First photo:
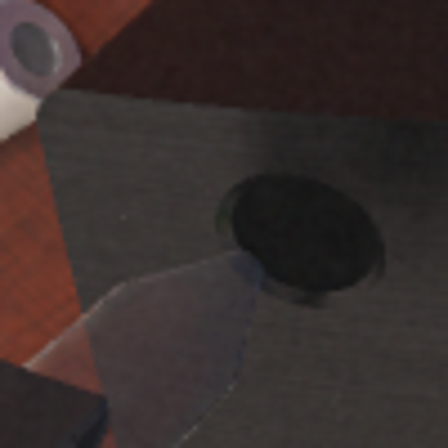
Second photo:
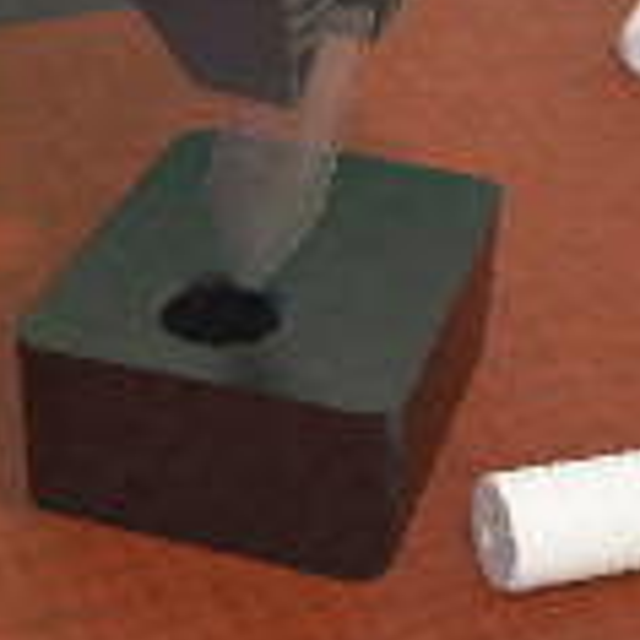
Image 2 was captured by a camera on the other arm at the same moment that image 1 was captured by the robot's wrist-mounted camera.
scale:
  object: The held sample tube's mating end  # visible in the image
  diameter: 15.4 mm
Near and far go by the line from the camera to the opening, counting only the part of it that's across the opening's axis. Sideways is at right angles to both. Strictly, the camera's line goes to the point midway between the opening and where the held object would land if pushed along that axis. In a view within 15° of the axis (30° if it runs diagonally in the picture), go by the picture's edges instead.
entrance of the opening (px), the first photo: (298, 242)
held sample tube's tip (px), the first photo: (247, 263)
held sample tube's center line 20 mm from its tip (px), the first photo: (133, 376)
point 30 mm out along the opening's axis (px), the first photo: (178, 422)
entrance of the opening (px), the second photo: (219, 308)
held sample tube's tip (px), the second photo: (245, 282)
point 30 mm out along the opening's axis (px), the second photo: (221, 112)
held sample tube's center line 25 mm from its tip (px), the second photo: (282, 122)
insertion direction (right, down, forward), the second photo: [-0.03, 0.72, 0.69]
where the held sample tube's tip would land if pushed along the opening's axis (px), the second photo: (244, 314)
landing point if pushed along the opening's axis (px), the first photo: (265, 237)
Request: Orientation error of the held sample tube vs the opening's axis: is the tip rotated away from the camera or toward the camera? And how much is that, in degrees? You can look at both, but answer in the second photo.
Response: away, 1.3 deg
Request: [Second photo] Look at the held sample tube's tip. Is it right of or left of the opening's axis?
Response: right
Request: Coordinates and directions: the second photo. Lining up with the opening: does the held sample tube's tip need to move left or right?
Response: left
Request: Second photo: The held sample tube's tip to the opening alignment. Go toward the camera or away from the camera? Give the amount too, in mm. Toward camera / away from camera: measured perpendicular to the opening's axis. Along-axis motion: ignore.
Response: away, 1.5 mm
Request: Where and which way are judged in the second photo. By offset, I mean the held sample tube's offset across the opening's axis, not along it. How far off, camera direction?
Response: 1.5 mm too close to the camera.
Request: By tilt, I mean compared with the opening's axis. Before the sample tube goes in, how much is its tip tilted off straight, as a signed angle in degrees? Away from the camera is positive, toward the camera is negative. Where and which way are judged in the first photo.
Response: -7.0°
